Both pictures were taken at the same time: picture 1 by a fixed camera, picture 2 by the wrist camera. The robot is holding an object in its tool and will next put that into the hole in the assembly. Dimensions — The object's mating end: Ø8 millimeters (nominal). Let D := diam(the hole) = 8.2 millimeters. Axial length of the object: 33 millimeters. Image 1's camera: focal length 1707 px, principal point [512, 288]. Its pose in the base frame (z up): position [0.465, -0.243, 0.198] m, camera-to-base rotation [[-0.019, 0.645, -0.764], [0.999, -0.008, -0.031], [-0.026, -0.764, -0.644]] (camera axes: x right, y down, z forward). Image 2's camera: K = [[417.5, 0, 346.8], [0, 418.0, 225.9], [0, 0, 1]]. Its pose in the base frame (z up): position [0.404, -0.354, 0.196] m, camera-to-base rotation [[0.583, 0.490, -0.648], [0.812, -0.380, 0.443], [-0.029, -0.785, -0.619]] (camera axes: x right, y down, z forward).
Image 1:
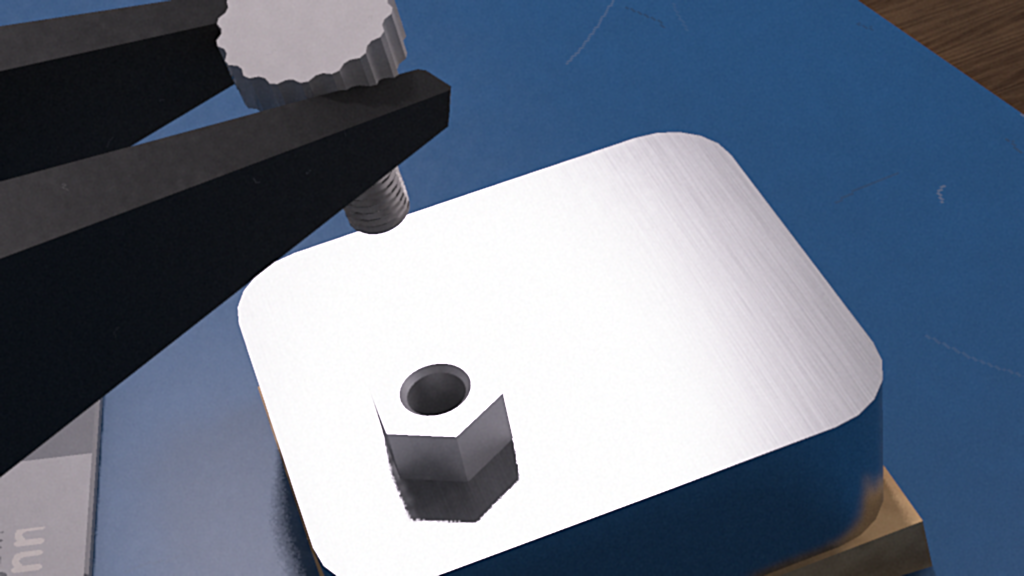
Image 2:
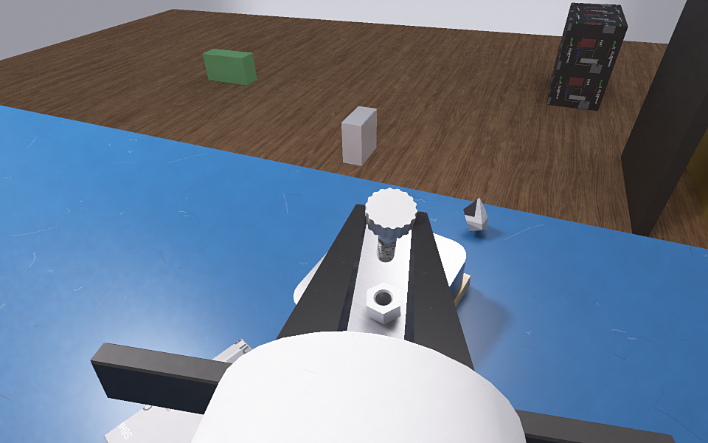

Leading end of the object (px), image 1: [379, 210]
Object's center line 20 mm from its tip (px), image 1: [336, 100]
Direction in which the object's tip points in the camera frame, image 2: [0.01, 0.58, 0.81]

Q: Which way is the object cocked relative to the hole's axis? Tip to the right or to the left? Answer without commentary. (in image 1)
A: Right
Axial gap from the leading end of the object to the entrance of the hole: 35.5 mm
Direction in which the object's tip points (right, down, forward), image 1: [0.18, 0.58, 0.80]
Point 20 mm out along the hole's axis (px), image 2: [381, 272]
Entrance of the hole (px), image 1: [435, 389]
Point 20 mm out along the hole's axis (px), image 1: [406, 282]

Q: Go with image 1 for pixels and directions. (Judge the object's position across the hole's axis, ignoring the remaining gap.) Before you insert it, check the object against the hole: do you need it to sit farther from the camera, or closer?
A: Farther

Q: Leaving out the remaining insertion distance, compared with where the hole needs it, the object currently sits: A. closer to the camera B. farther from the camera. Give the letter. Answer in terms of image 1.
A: A
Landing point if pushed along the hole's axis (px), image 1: [432, 410]

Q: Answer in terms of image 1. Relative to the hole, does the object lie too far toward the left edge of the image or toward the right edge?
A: It lies too far toward the left edge.

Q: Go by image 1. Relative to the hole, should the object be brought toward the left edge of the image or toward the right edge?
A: It should be brought toward the right edge.
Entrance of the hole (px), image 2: [383, 297]
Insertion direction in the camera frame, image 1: [0.15, 0.73, 0.67]
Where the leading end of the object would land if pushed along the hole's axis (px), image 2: [388, 302]
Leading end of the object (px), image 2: [385, 255]
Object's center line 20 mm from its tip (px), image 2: [388, 228]

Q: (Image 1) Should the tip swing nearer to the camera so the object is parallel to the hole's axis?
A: Yes

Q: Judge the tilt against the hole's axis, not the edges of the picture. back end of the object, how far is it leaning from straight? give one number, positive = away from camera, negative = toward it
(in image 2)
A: -10°

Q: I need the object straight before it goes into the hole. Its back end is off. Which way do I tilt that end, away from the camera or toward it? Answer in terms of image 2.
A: Away from the camera.
